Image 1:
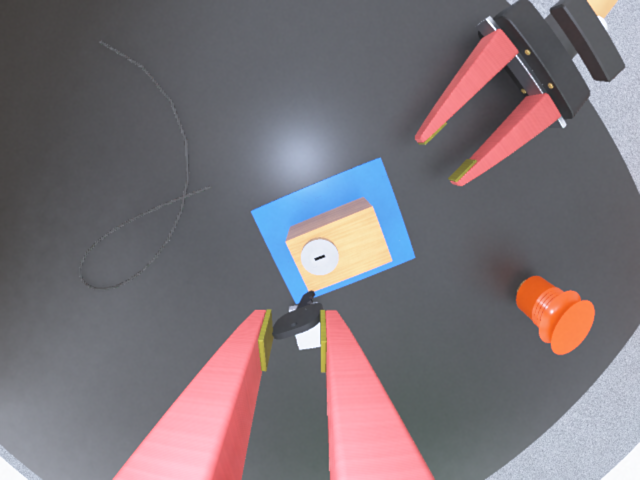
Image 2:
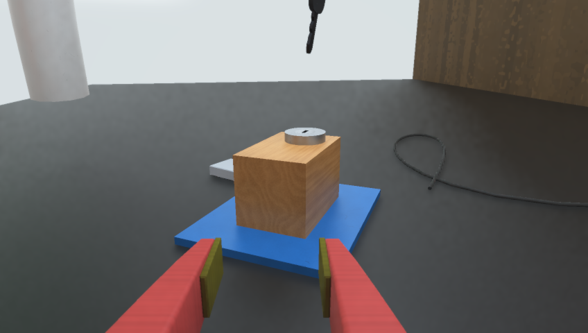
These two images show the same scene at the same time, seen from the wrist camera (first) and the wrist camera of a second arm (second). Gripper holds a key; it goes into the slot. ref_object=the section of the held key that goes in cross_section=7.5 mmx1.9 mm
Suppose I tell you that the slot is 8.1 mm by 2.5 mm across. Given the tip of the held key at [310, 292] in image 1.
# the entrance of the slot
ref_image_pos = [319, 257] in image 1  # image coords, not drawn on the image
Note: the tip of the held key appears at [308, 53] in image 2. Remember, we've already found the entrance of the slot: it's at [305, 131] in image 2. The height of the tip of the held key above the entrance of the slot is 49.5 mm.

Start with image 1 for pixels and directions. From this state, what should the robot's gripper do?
Tilt the key's back end 8° to the right and 5° further from the camera, pivoting on its leading end. Move the key 6.0 mm to the right and 3.2 mm nearer to the camera. Then guide it straight in.
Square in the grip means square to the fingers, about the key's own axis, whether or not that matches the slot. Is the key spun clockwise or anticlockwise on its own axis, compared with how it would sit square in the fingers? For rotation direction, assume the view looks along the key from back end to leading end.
Anticlockwise
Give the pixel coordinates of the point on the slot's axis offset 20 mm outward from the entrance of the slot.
[320, 268]
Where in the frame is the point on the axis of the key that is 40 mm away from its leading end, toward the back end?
[296, 323]
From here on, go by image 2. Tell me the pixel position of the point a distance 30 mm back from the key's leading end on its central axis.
[316, 3]
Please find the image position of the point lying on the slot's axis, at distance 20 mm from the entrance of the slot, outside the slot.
[305, 101]
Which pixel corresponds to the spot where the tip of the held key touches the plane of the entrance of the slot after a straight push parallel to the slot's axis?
[307, 129]
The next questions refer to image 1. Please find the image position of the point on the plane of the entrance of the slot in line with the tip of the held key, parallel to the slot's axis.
[311, 261]
